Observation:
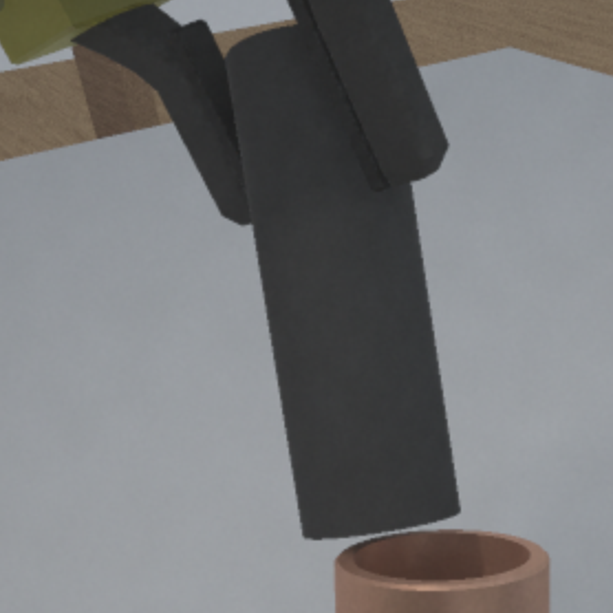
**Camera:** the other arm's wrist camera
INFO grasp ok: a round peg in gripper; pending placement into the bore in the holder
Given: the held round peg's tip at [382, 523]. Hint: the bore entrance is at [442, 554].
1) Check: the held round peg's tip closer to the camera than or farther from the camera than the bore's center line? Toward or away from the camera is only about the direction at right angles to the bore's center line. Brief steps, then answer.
Leading end at [382, 523], bore at [442, 554]
Gap along the axis ≈ 1.9 mm
Pushed straight in, it lands at [383, 538]
Its miss has a component of 17.8 px farther from the camera
Scale that way ≈ 2.23 px/mm
Offset = 17.8 / 2.23 = 8.0 mm
So: Farther

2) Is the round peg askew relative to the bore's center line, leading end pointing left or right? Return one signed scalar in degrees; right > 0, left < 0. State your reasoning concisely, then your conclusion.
Leading end at [382, 523]
50 mm back along its center line: [316, 99]
If it were straight, that would be at [371, 82]
The difference has a component of 58.5 px left
At about 8.97 px/mm, that's 58.5 / 8.97 = 6.5 mm
Its tail end leans asin(6.5 / 50) = 7° that way, so its leading end points right
So: 7

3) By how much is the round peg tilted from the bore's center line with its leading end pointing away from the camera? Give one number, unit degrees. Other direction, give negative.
-7

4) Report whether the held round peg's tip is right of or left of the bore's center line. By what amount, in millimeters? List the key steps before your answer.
Leading end at [382, 523], bore at [442, 554]
Gap along the axis ≈ 1.9 mm
Pushed straight in, it lands at [383, 538]
Its miss has a component of 59.0 px left
Scale that way ≈ 8.66 px/mm
Offset = 59.0 / 8.66 = 6.8 mm
So: Left, 6.8 mm
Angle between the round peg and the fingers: 25°
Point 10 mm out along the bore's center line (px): [441, 467]
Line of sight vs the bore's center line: 75°
